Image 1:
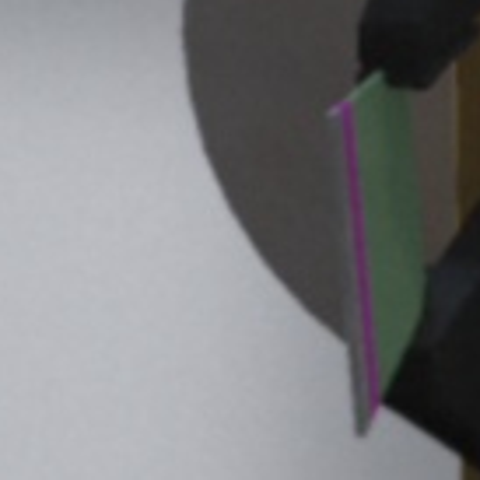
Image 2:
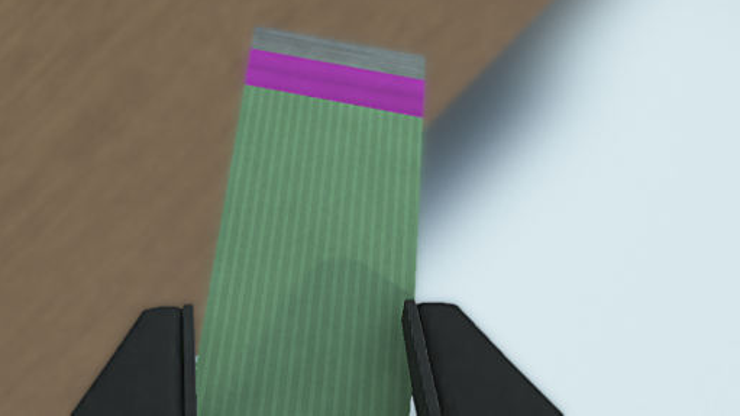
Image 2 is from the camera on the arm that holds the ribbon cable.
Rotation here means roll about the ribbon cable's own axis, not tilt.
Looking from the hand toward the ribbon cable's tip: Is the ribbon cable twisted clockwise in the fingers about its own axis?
Yes

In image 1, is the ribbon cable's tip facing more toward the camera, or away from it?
Toward
